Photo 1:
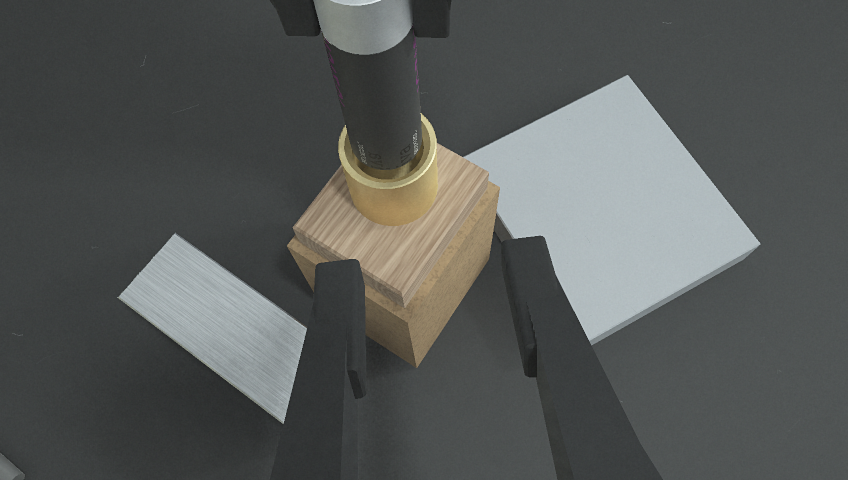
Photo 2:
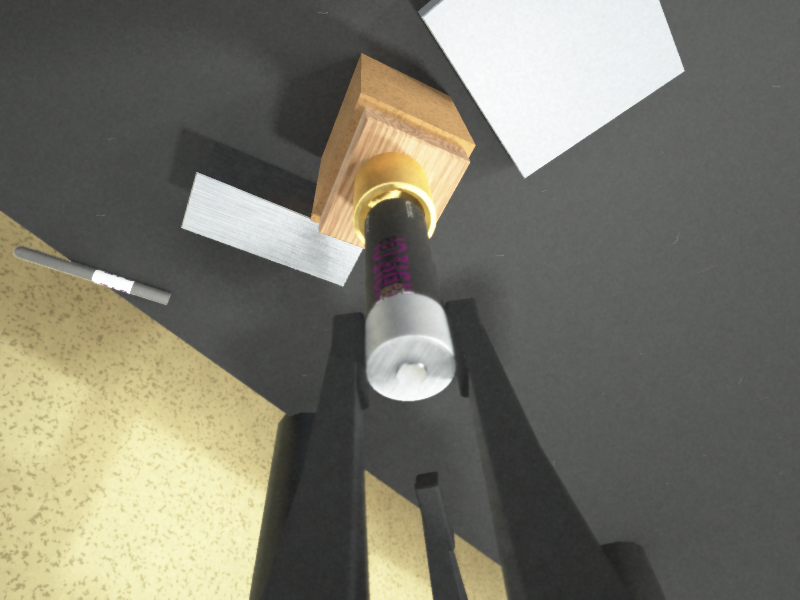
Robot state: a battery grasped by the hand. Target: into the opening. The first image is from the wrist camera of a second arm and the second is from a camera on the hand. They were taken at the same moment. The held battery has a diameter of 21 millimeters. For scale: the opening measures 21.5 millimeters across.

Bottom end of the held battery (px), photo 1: [386, 138]
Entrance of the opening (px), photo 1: [387, 143]
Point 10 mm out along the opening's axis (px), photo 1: [384, 126]
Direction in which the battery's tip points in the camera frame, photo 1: [0.03, 0.37, 0.93]
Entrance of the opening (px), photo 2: [395, 221]
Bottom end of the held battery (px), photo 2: [395, 225]
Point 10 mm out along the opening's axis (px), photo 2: [396, 236]
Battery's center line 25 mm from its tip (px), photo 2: [399, 264]
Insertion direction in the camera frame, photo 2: [-0.06, -0.60, 0.80]
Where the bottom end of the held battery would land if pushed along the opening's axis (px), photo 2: [394, 221]
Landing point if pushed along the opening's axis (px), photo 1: [387, 143]
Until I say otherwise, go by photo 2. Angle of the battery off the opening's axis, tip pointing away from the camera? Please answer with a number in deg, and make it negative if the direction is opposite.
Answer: 0
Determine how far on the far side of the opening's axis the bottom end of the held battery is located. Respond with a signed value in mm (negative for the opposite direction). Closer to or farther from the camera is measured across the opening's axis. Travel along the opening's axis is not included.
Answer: -0.2
